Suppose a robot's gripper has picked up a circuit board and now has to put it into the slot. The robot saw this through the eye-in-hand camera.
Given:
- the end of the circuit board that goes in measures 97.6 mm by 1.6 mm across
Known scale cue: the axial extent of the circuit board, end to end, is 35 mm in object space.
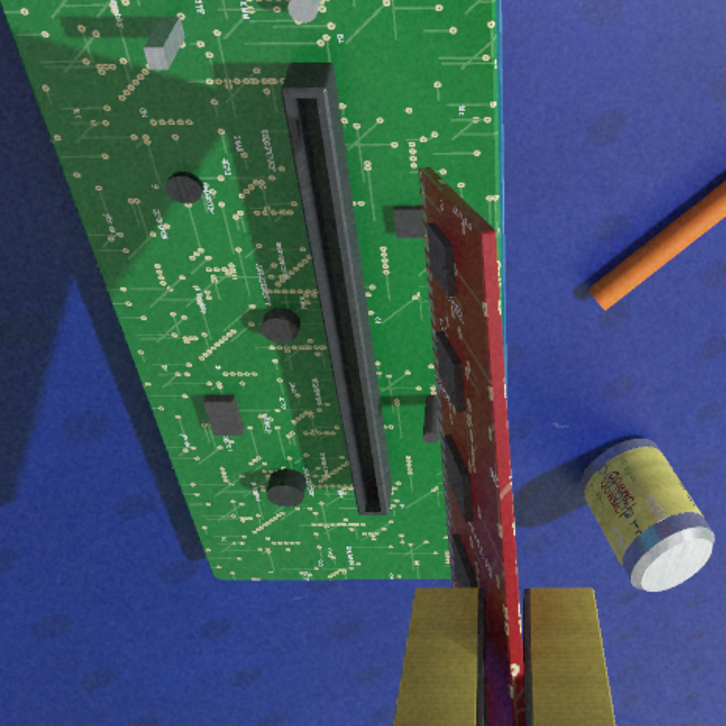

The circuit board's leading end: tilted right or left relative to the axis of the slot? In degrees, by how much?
left, 11°
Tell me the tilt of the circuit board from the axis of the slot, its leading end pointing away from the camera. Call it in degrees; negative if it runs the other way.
29
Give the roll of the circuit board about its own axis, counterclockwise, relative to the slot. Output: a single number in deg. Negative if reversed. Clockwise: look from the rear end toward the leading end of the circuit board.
-1
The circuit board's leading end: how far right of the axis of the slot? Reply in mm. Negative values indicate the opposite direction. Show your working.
Leading end at [450, 504], slot at [345, 344]
Gap along the axis ≈ 31.3 mm
Pushed straight in, it lands at [459, 337]
Its miss has a component of 112.5 px right
Scale that way ≈ 5.97 px/mm
Offset = 112.5 / 5.97 = 18.8 mm
Answer: 18.8
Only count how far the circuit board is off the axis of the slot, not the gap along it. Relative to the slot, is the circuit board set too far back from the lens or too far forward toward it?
Too far forward toward the lens, 4.3 mm.
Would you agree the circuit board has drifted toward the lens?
Yes
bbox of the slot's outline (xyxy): [293, 104, 380, 509]
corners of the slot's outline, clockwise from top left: [293, 104], [317, 104], [380, 509], [364, 509]
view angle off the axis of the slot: 49°
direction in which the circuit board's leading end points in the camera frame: [-0.26, -0.17, 0.95]
